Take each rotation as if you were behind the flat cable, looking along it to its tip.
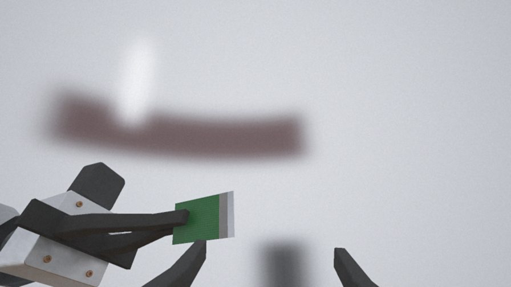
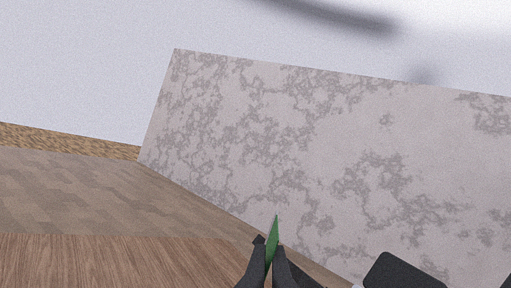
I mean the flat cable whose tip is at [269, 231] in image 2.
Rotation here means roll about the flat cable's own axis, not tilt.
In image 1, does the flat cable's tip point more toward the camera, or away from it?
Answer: toward
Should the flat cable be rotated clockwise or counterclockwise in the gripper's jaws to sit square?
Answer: counterclockwise
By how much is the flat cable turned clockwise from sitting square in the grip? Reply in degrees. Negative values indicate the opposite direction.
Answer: 17.3
